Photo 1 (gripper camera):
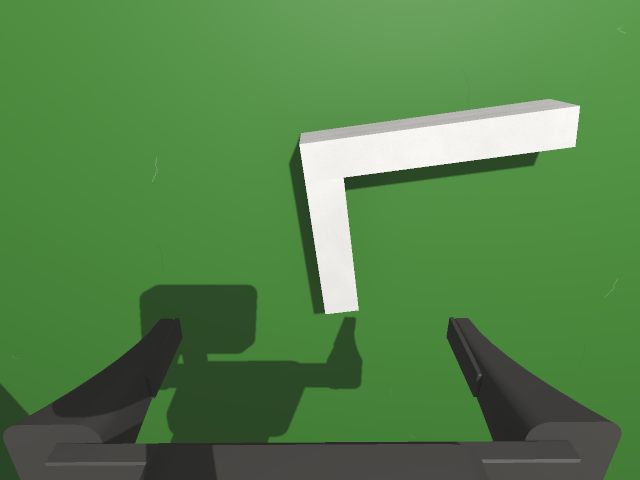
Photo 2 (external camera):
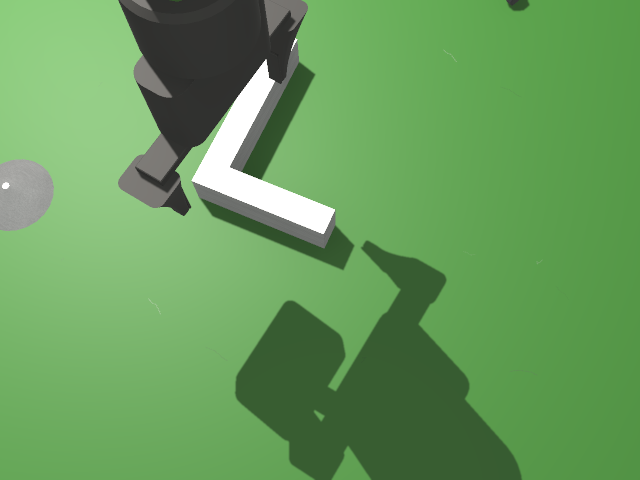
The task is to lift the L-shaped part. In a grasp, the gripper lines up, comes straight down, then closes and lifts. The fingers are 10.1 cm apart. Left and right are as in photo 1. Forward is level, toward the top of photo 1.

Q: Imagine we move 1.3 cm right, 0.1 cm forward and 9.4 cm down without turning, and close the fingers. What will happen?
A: The fingers miss it, and close on air.

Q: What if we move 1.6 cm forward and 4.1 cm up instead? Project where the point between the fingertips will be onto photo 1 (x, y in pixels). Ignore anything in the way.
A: [314, 369]

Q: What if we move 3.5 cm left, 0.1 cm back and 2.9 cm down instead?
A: [235, 290]

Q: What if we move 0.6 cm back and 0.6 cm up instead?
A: [315, 348]

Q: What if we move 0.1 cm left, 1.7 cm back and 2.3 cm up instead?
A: [311, 408]

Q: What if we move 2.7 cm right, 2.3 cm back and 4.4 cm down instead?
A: [369, 311]

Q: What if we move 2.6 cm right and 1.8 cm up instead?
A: [391, 358]

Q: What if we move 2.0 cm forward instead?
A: [314, 280]

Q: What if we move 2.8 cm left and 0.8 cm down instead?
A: [244, 315]
